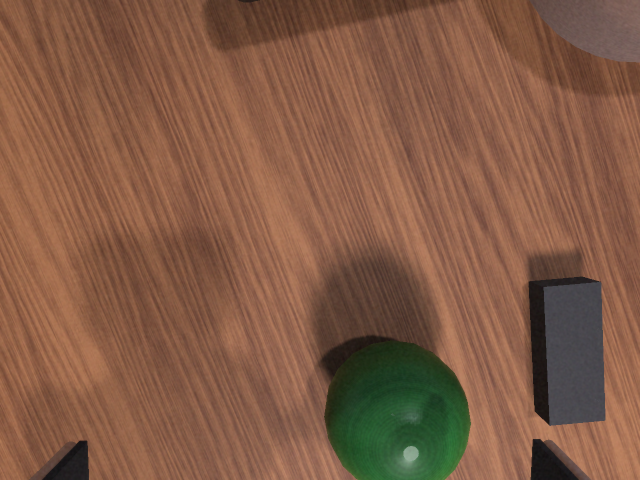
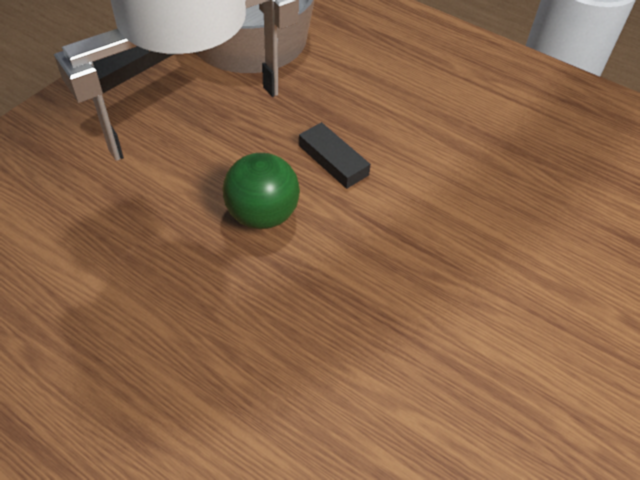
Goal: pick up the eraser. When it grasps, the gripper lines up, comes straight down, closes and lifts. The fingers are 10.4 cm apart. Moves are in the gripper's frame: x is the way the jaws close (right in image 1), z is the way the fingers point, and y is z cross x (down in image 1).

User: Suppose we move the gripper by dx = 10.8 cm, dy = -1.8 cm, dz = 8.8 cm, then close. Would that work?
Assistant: Yes
